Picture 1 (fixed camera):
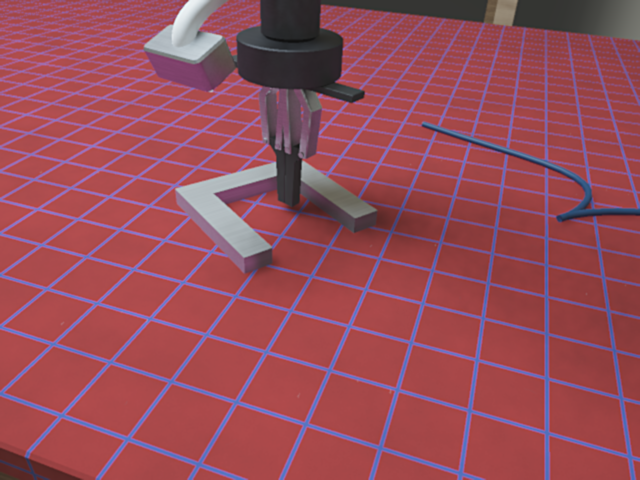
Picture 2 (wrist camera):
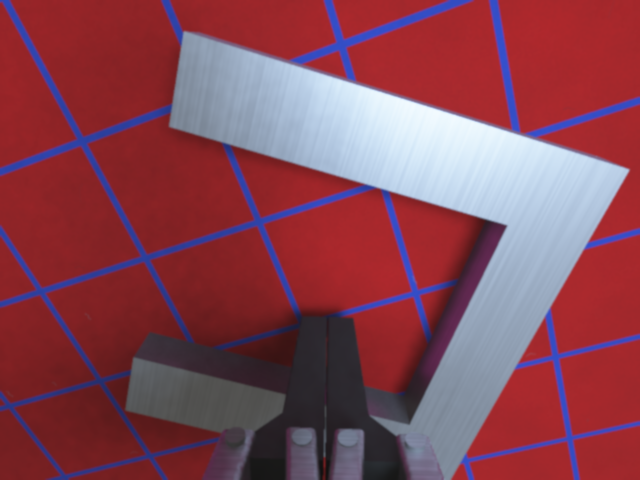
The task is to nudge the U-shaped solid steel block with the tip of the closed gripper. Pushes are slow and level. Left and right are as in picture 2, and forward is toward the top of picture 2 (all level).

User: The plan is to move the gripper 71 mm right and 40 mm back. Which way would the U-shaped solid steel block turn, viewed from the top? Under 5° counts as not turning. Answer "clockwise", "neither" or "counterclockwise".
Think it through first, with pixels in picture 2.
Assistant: The push goes from (327, 329) to (517, 423).
In picture 2, it goes mostly right.
The center of mass is at (377, 303).
The push's line passes below the center of mass.
Pushing right, below the center of mass, turns it counterclockwise.
Answer: counterclockwise

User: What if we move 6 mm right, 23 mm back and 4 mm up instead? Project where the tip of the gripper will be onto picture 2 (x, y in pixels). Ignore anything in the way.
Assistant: (343, 390)

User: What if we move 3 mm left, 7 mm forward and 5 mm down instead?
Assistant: (317, 304)
